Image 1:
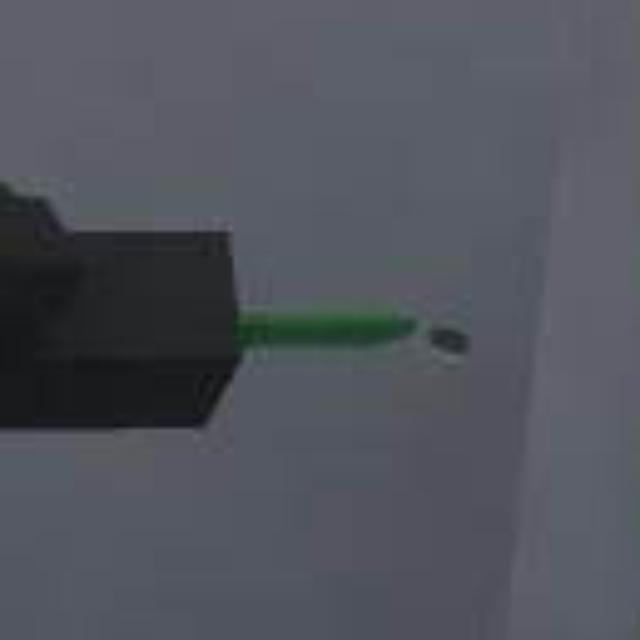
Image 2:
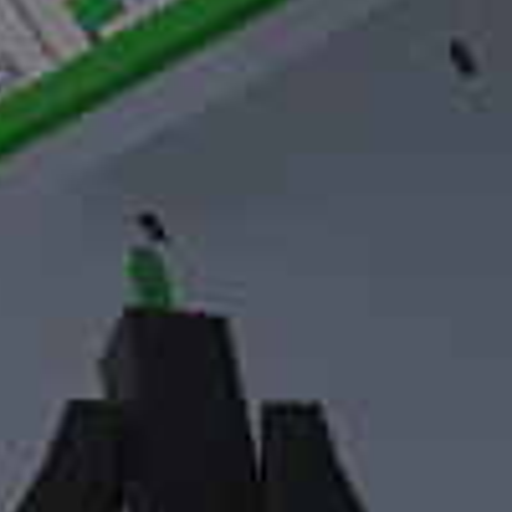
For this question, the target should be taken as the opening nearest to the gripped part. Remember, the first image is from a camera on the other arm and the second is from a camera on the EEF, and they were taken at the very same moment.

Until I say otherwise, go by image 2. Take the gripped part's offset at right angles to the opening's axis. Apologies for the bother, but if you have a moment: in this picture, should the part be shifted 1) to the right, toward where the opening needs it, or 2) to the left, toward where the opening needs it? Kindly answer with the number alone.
1
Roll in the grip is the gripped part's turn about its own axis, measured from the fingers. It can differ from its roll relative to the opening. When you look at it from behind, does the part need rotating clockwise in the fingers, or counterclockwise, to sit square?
counterclockwise
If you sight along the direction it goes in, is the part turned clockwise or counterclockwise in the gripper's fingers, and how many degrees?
Clockwise, 20.2 degrees
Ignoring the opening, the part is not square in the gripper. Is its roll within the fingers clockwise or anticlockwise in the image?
Clockwise
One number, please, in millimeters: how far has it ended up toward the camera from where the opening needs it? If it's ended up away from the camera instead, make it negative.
-0.8 mm
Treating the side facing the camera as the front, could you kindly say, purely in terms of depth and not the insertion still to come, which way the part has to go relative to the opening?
Toward the front
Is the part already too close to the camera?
No
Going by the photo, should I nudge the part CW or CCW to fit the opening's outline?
Nudge it 39.3° CW.
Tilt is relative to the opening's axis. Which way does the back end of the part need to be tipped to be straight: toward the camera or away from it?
The back end needs to be tipped toward the camera.
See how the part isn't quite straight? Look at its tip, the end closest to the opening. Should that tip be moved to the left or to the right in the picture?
Right
